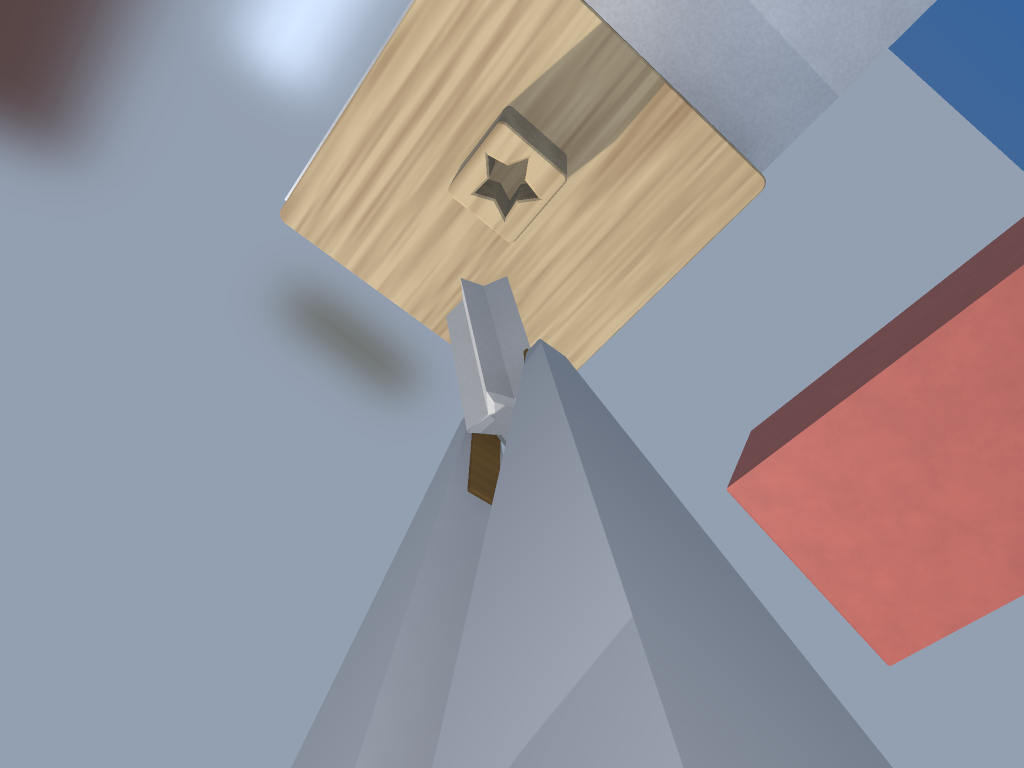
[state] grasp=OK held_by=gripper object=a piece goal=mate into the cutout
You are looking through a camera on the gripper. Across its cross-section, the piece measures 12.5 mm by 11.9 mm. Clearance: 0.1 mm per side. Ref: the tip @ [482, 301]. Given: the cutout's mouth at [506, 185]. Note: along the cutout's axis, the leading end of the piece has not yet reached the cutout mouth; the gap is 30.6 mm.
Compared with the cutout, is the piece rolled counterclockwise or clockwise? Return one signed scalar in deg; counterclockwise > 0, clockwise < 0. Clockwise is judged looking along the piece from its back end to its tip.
0.0
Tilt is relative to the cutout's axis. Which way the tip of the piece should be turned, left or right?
It should be turned to the right.
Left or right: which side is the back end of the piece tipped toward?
Right
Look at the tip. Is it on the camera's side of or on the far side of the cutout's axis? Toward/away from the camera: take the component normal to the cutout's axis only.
Far side
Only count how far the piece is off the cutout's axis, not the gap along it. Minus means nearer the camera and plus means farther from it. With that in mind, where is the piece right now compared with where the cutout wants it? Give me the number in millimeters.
+12 mm
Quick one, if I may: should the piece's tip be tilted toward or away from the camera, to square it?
Away
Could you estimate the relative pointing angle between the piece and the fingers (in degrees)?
11.5
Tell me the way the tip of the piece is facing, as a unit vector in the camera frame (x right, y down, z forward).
[-0.17, -0.63, 0.76]
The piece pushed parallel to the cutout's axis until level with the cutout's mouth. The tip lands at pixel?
[497, 241]
